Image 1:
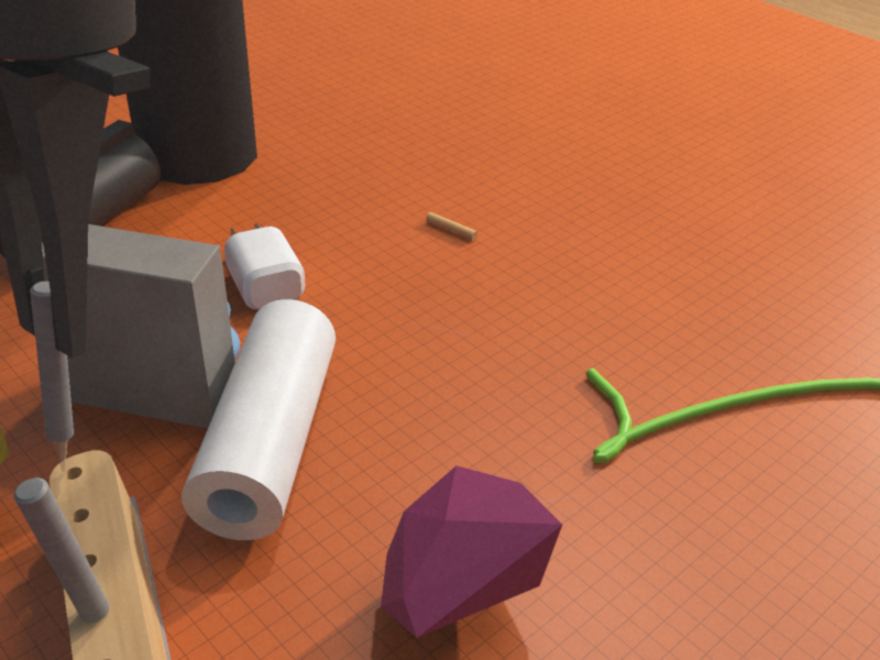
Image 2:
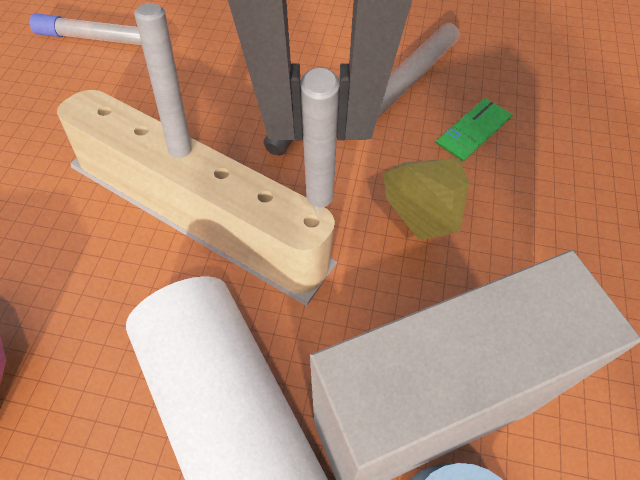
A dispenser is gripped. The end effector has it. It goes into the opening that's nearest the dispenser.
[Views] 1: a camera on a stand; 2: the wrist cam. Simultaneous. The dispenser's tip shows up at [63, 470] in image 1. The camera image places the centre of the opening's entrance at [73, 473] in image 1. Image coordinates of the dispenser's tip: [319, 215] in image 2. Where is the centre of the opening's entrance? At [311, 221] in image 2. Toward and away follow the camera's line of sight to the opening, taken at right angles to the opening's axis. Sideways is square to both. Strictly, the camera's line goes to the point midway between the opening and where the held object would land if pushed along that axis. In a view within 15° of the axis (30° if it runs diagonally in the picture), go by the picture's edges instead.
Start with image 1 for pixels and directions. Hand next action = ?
Tilt the dispenser's tail end 15° to the left and 2° toward the viewer, pivoting on its leading end. Move the dispenser 2.8 mm to the right and 2.2 mm toward the viewer. Then slide it straight in.
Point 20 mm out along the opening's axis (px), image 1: [55, 435]
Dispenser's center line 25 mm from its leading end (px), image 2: [319, 183]
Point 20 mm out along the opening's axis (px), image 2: [314, 184]
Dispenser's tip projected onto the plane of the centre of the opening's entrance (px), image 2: [319, 217]
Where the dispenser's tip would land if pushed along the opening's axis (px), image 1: [64, 473]
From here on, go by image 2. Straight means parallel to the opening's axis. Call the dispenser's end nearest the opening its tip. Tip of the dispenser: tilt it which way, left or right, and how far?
2° to the left
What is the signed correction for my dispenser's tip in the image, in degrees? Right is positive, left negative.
-2°
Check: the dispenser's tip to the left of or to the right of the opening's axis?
Right
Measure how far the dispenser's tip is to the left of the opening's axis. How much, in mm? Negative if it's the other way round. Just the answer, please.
-2.9
